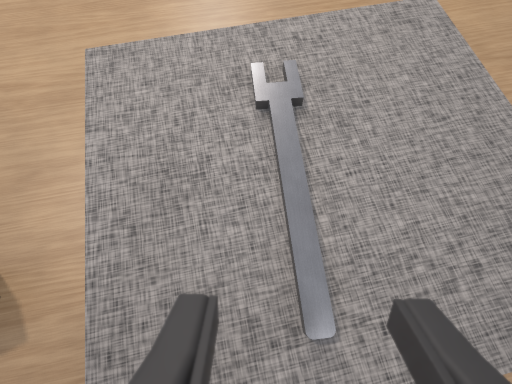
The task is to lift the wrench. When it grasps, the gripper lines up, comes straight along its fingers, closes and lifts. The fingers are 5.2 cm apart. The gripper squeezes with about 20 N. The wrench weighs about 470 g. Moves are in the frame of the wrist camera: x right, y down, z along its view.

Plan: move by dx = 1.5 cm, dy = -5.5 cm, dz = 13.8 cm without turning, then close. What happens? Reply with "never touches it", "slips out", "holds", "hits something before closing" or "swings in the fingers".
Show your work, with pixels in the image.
Open fingertips: [260, 168] and [324, 169]
Their height above the table: 0.8 cm
Way in: clear.
The fingers overlap it by 1.1 cm from their tips.
Width at the pads: 2.0 cm
Once gripped, the pads press on it about 10° from head-on.
Weight: about 470 g
Center of mass: [289, 163]
The pads can hold that.
Answer: holds

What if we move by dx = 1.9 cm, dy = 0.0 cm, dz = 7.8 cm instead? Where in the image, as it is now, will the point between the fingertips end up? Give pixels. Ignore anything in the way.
[312, 253]

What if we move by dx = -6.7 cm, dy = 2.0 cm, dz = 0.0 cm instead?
[85, 375]

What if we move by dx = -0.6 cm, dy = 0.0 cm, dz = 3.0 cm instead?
[276, 279]

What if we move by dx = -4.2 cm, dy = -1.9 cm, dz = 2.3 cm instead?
[186, 236]

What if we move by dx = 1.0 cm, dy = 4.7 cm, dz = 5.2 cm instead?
[305, 358]

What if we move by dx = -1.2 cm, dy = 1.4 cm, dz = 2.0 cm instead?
[263, 325]

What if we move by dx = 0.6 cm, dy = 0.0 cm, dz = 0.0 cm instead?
[323, 310]
